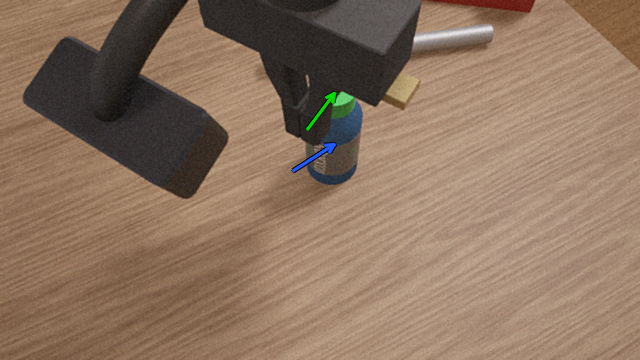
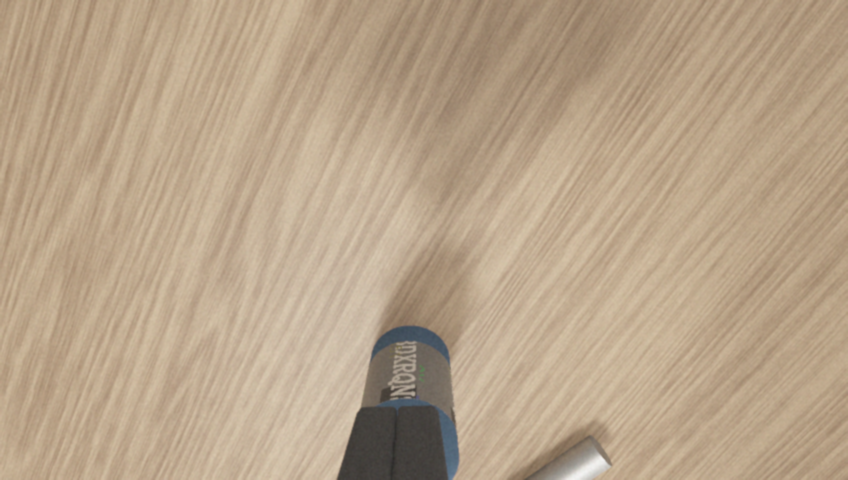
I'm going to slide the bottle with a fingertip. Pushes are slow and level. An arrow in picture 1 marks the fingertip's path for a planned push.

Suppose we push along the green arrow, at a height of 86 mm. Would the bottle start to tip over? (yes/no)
yes
